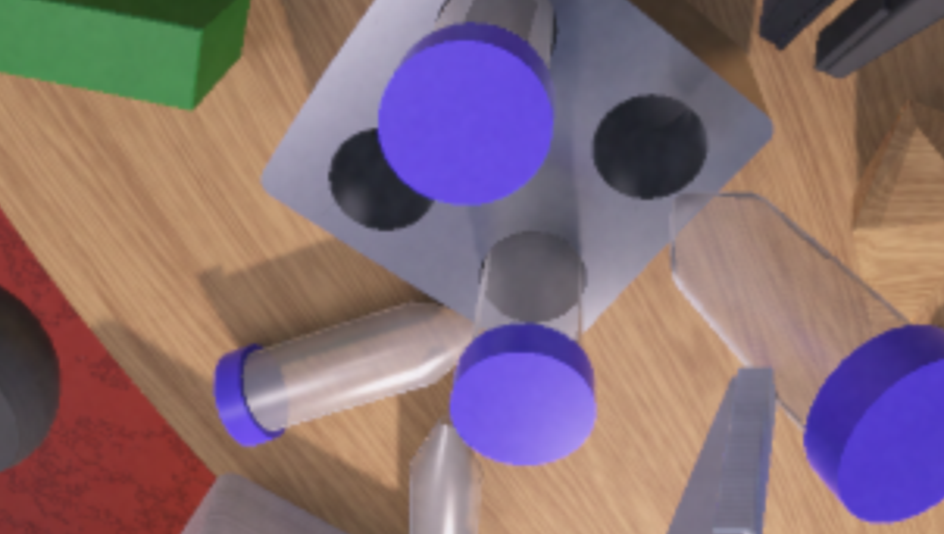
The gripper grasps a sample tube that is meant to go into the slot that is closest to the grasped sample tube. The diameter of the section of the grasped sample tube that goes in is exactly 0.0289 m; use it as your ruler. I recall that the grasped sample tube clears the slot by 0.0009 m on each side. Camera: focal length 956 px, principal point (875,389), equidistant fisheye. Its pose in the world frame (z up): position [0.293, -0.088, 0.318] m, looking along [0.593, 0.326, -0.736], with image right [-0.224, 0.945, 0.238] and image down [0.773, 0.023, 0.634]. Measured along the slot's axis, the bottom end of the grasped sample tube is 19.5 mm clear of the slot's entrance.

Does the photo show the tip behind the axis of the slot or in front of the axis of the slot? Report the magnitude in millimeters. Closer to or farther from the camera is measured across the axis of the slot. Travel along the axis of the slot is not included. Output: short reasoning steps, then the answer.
Tip at (684,205), slot at (650,148)
Gap along the axis ≈ 19.5 mm
Pushed straight in, it lands at (679,170)
Its miss has a component of 26.5 px away from the viewer
Scale that way ≈ 3.39 px/mm
Offset = 26.5 / 3.39 = 7.8 mm
=> Behind, 7.8 mm

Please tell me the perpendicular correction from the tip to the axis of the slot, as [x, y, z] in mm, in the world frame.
[-6.1, -8.6, 0.0]

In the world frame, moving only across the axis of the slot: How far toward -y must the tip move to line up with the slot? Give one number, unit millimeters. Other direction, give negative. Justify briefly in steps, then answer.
Move to the right ≈ -7.0 mm, along [-0.22, 0.97, 0.00]
Move away from the viewer ≈ -7.8 mm, along [0.97, 0.22, 0.00]
y: -7.0 × 0.97 + -7.8 × 0.22 = -8.5 mm
=> +8.5

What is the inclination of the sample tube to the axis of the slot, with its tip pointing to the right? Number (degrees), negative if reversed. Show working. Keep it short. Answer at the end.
Tip at (684,205)
50 mm back along its center line: (778,299)
If it were straight, that would be at (703,322)
The difference has a component of 78.1 px to the right
At about 4.82 px/mm, that's 78.1 / 4.82 = 16.2 mm
Its back end leans asin(16.2 / 50) = 19° that way, so its tip points to the left
=> -19

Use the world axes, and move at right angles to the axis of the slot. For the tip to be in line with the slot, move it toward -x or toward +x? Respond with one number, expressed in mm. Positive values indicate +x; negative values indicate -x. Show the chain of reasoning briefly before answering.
Move to the right ≈ -7.0 mm, along [-0.22, 0.97, 0.00]
Move away from the viewer ≈ -7.8 mm, along [0.97, 0.22, 0.00]
x: -7.0 × -0.22 + -7.8 × 0.97 = -6.0 mm
=> -6.0

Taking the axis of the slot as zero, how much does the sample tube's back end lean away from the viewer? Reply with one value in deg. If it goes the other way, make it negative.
-1

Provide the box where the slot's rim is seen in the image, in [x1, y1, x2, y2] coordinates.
[592, 94, 707, 199]

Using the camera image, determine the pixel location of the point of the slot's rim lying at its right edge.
(707,140)

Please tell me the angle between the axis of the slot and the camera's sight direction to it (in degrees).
25°
